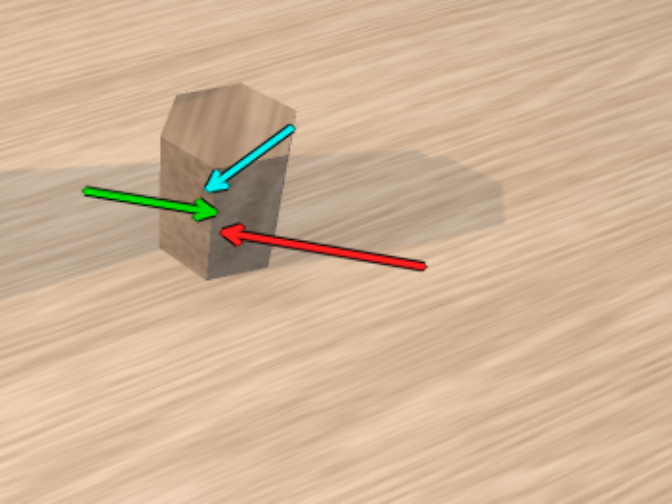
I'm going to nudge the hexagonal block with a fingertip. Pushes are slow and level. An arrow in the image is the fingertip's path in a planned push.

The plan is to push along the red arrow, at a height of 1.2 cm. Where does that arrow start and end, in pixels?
From (422, 266) to (224, 232)

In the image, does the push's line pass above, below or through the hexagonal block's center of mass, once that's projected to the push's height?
Below it

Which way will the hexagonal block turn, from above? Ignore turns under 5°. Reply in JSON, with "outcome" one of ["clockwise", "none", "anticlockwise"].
{"outcome": "clockwise"}
